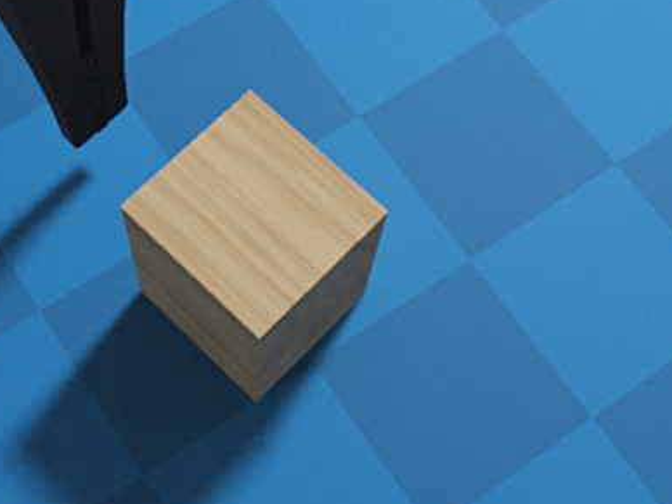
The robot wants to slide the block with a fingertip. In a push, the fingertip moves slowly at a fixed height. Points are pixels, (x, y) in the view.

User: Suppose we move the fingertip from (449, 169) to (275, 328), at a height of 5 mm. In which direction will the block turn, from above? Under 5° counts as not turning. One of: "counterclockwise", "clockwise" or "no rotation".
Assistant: clockwise
